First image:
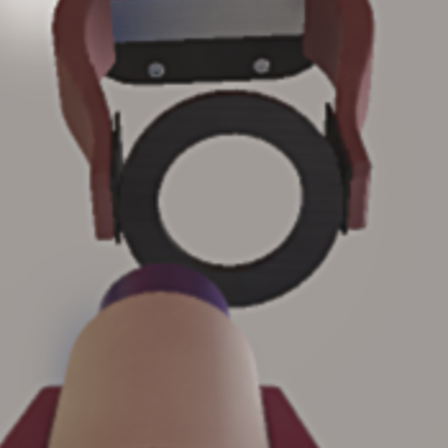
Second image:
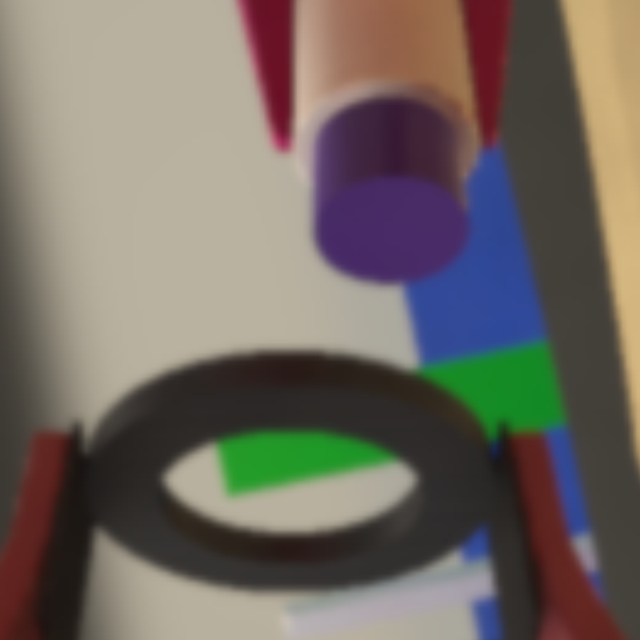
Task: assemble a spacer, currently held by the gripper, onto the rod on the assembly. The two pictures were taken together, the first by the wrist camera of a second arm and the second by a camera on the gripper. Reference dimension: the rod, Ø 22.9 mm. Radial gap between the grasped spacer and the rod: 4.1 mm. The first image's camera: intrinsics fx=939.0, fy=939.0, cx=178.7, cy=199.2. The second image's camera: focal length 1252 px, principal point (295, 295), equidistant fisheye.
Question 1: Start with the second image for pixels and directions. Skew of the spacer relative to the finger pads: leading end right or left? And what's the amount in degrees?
Unclear from this view: probably between 24.0° left and 4.0° right. I'd look again from closer, or from another side.
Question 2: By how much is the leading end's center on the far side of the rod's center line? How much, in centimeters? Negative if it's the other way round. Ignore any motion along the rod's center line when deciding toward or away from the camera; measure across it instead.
-0.59
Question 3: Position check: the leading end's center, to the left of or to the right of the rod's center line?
Left
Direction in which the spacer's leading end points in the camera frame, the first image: [0.01, 0.31, -0.95]
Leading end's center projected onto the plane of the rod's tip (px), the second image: (294, 206)
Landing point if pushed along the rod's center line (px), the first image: (245, 293)
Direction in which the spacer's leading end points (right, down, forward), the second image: [0.00, -0.77, 0.64]
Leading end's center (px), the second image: (290, 469)
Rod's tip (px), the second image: (391, 233)
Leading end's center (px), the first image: (231, 205)
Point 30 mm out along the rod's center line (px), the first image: (165, 256)
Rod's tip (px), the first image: (163, 324)
